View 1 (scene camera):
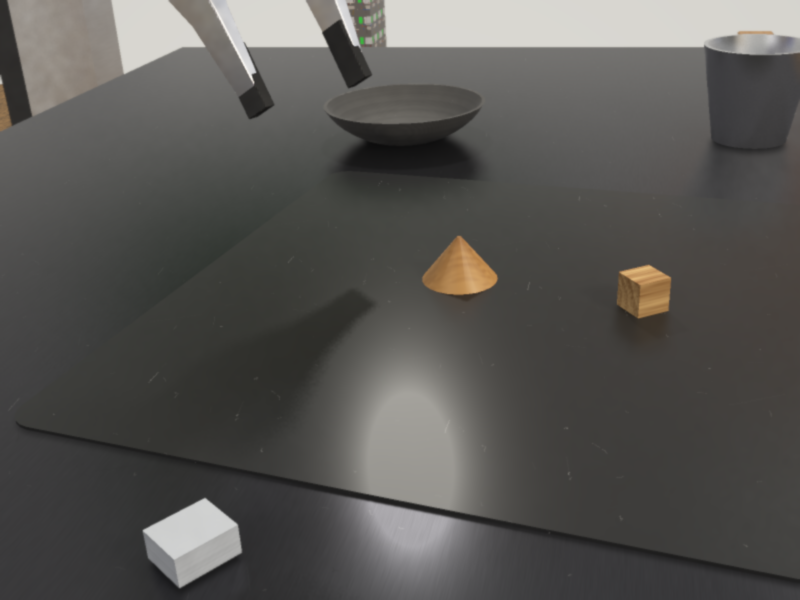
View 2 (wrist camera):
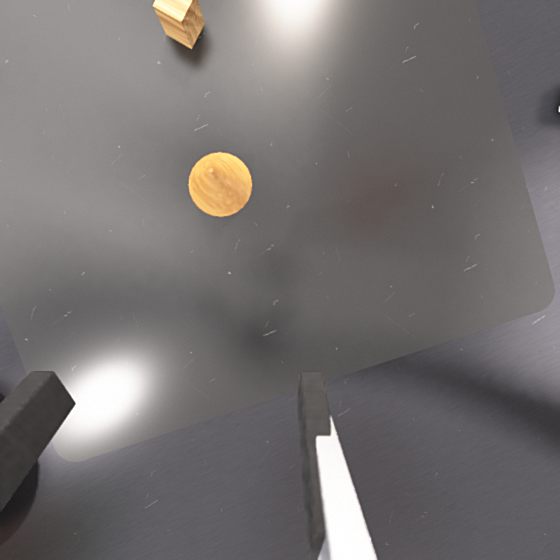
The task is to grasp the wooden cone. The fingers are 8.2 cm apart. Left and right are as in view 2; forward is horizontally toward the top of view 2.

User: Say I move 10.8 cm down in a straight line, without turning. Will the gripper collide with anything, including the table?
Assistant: Yes
